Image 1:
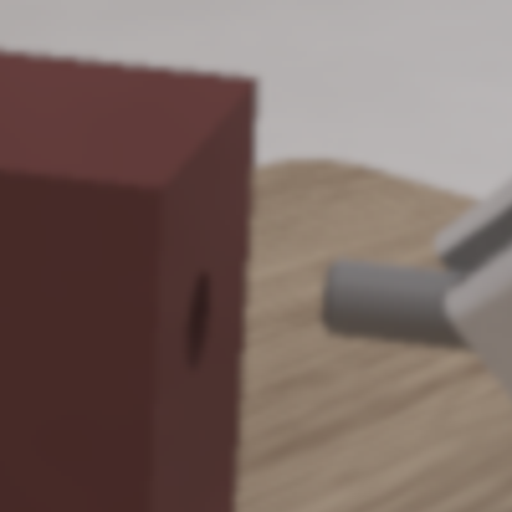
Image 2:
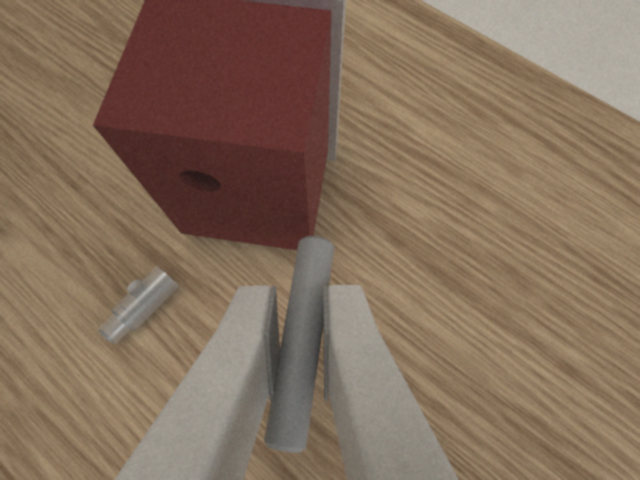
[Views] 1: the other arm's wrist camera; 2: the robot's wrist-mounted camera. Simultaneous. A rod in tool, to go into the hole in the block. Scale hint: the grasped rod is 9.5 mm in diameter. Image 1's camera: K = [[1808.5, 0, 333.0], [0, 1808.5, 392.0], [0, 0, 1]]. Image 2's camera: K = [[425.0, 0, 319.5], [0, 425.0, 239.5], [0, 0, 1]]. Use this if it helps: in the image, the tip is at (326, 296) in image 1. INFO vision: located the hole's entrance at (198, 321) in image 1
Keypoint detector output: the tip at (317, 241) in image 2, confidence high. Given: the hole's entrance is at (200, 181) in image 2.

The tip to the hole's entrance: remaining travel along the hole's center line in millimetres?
9.1 mm
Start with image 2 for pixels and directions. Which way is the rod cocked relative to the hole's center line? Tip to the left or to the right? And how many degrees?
0°
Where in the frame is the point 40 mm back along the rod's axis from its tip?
(291, 403)
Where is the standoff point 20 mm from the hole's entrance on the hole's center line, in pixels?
(179, 253)
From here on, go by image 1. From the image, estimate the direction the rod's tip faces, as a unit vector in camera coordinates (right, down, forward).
[-0.99, -0.12, 0.11]
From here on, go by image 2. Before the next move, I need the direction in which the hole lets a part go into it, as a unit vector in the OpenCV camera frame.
[0.15, -0.92, 0.36]
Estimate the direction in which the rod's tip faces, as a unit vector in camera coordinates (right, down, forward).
[0.14, -0.92, 0.36]
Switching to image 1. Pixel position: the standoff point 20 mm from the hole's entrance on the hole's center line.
(385, 344)
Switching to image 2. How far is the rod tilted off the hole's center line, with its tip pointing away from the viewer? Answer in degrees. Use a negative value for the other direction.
0
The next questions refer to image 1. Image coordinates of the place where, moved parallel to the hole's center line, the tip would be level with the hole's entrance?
(253, 287)
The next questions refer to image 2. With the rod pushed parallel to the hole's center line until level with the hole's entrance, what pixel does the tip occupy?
(322, 210)
